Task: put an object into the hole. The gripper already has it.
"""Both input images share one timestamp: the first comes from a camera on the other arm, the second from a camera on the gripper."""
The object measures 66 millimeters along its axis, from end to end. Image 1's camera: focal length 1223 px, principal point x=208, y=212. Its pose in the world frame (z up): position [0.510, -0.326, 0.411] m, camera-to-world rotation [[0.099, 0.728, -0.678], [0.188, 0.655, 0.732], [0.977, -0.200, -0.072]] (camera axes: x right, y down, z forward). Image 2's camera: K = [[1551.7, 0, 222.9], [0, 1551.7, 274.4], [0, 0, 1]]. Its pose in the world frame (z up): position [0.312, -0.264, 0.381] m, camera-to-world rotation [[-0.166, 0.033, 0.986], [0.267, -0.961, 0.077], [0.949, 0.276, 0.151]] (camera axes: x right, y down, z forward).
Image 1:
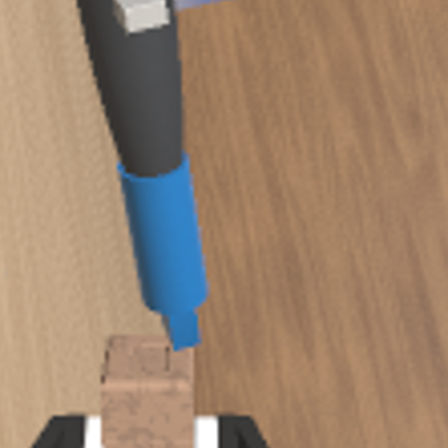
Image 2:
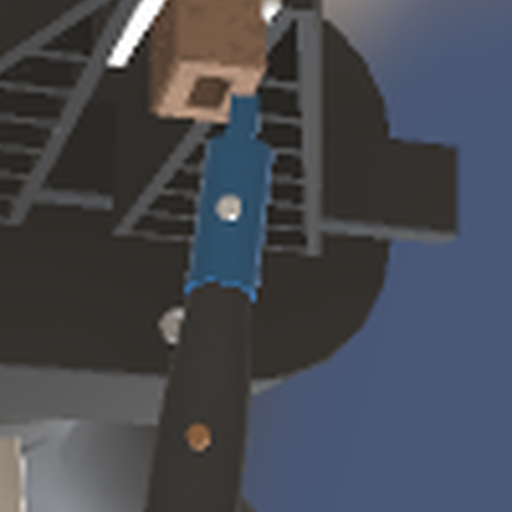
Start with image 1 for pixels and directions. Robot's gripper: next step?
Swing the object's tail end 7° right and 8° to the far side, pivoting on its tip. Roll it 16° clockwise, as seen from its tail end. Shift the object 3.0 mm left and 1.1 mm to the near side. Then push it straight in.
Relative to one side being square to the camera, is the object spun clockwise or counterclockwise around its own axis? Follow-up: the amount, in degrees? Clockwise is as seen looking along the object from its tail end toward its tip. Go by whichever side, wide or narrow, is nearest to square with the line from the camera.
Hard to tell from this view: probably between 3° clockwise and 40° counterclockwise. A closer look or another angle would help.
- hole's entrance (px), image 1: x=148, y=357
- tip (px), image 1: x=182, y=336
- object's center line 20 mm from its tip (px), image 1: x=148, y=136
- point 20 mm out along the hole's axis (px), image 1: x=144, y=143
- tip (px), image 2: x=245, y=104
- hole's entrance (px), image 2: x=208, y=92
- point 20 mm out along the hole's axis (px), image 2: x=216, y=299
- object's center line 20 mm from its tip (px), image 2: x=216, y=321
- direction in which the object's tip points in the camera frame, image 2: [0.12, -0.93, 0.36]
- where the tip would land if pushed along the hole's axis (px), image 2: x=244, y=89
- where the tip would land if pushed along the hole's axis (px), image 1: x=182, y=351
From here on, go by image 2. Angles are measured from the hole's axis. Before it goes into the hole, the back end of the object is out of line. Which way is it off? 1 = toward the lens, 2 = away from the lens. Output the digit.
2
